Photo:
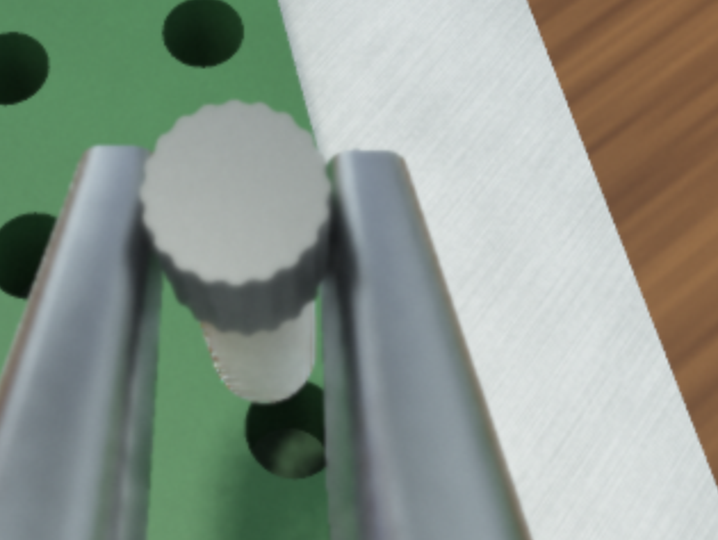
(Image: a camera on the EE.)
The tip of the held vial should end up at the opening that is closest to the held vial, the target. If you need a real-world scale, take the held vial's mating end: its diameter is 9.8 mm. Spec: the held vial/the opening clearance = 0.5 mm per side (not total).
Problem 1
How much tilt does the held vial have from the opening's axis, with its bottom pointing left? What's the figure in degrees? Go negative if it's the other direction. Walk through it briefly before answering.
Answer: Bottom at (264, 350)
30 mm back along its center line: (248, 264)
If it were straight, that would be at (267, 228)
The difference has a component of 19.2 px left
At about 13.14 px/mm, that's 19.2 / 13.14 = 1.5 mm
Its tail end leans asin(1.5 / 30) = 3° that way, so its bottom points right
So: -3

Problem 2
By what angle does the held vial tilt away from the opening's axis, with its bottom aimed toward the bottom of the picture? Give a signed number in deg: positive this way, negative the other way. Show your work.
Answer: Bottom at (264, 350)
30 mm back along its center line: (248, 264)
If it were straight, that would be at (267, 228)
The difference has a component of 35.6 px toward the bottom of the picture
At about 12.57 px/mm, that's 35.6 / 12.57 = 2.8 mm
Its tail end leans asin(2.8 / 30) = 5° that way, so its bottom points toward the top of the picture
So: -5

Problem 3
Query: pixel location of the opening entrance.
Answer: (293, 427)

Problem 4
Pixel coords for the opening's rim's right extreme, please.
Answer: (342, 427)

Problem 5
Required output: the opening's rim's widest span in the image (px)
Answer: 101 px

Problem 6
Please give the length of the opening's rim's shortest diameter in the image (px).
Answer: 97 px

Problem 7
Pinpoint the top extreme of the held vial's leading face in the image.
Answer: (263, 303)

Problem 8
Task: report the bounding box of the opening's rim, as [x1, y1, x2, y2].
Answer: [244, 378, 341, 478]

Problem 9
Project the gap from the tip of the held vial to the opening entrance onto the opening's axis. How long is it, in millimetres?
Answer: Can't tell exactly from nearly end-on: probably 24 to 41 mm. A side view would settle it.

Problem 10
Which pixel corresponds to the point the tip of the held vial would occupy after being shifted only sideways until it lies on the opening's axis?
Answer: (300, 353)

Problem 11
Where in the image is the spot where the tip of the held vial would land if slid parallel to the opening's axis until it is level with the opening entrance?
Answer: (262, 425)
